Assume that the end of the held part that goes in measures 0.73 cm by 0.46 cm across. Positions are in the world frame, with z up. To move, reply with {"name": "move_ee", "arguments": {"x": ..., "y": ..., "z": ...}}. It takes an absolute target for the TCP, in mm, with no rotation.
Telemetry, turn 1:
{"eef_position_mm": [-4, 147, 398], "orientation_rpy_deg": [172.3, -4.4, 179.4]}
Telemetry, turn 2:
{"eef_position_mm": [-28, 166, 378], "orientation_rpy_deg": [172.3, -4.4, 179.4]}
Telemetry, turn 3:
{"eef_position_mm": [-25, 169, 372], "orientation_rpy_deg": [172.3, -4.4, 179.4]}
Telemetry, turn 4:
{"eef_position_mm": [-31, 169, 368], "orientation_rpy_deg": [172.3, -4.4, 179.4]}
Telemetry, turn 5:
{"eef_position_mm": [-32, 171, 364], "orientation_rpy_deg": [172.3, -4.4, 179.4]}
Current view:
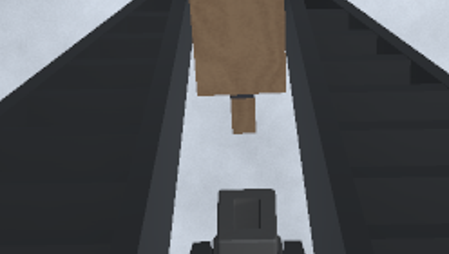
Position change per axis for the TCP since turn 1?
[-28, 24, -34]
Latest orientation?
[172.3, -4.4, 179.4]
